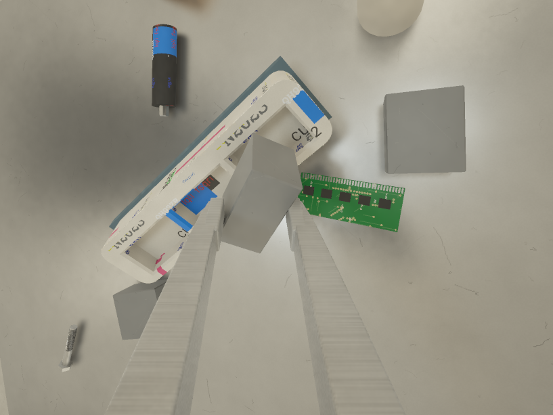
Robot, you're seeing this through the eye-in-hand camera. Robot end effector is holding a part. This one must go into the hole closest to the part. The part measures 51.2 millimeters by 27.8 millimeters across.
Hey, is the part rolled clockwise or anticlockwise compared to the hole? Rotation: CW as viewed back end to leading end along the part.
Anticlockwise

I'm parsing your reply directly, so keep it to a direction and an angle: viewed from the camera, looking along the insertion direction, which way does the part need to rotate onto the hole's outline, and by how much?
clockwise 22.4°

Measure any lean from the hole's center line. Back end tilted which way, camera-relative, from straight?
Away from the camera.

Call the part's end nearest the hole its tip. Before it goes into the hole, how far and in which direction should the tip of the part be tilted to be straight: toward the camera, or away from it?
5.1° away from the camera

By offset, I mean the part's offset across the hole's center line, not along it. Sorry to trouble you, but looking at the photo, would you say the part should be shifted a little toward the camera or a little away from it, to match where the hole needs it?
toward

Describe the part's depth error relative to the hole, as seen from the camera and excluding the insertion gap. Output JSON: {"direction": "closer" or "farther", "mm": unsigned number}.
{"direction": "farther", "mm": 9.3}

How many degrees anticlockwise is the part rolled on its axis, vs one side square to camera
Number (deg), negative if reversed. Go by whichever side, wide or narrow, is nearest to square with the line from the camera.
-24.3

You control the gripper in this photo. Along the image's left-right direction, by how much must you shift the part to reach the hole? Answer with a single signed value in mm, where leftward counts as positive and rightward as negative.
-10.9 mm

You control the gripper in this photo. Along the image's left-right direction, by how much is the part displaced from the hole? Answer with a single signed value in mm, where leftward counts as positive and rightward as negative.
+10.9 mm

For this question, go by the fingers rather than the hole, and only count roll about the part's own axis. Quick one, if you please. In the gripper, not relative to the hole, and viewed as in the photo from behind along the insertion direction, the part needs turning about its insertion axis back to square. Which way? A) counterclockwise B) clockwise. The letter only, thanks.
A

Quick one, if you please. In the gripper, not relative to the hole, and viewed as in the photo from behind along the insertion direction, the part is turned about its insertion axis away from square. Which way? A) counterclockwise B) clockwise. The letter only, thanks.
B

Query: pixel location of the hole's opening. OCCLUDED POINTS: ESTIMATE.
[270, 149]

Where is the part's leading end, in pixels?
[256, 173]

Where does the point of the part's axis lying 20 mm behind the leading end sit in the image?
[256, 190]

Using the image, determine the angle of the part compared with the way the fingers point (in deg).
6.4°

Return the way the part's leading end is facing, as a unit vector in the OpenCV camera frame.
[0.00, -0.54, 0.84]

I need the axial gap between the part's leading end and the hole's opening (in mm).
14.9 mm

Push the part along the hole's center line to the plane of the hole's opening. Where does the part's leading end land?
[256, 163]
